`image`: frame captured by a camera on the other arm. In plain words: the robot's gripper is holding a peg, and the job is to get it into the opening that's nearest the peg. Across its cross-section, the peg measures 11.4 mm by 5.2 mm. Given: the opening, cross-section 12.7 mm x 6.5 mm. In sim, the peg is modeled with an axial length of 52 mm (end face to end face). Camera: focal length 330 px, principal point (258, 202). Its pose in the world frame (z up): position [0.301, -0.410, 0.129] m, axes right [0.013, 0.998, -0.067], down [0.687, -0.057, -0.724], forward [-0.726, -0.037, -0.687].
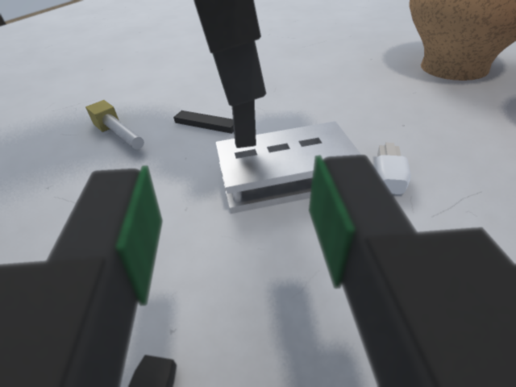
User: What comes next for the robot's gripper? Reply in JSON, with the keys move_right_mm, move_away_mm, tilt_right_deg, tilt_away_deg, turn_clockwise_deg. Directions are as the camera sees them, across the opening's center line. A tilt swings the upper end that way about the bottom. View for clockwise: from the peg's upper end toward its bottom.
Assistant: {"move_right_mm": -0.4, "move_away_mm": -0.1, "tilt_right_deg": -3, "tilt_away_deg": -8, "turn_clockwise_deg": 0}

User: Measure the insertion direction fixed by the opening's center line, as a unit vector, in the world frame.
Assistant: [0.00, 0.00, -1.00]

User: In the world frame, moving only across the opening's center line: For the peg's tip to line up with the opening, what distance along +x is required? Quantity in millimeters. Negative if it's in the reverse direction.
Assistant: 0.1

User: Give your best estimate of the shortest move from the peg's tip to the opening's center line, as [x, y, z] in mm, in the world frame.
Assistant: [0.1, -0.4, 0.0]

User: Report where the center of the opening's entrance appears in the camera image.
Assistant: (245, 153)

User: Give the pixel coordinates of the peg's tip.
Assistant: (245, 146)

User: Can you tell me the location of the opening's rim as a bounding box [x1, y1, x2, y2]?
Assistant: [234, 148, 257, 158]

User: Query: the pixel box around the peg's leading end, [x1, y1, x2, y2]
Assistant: [236, 143, 254, 148]

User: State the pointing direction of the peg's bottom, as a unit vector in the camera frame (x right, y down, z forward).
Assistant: [0.03, 0.81, 0.58]

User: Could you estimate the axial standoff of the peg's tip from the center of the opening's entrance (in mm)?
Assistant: 5.1

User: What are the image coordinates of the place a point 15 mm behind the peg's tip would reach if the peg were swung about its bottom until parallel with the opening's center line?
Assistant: (242, 122)

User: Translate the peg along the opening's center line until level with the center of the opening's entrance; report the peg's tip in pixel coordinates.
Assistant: (246, 153)

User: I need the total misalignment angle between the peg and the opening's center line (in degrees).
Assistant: 8.0
